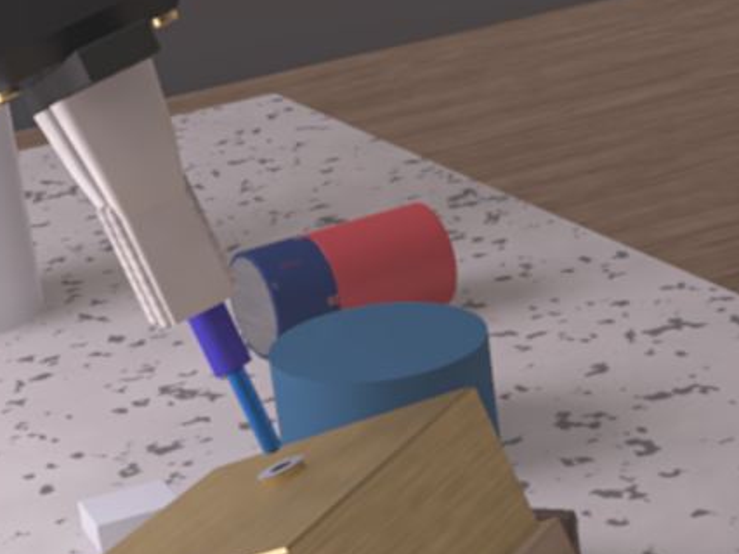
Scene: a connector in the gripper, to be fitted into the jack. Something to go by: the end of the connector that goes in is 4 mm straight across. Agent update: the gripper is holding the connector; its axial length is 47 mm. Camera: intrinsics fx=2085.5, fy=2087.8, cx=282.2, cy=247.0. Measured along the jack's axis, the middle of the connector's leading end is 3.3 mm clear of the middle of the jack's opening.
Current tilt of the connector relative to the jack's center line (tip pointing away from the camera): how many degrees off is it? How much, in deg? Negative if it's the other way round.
0
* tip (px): (273, 451)
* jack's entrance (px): (280, 466)
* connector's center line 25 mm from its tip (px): (217, 335)
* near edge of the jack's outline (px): (281, 468)
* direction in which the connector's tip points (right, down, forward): [0.43, 0.90, 0.10]
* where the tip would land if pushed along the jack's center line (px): (281, 466)
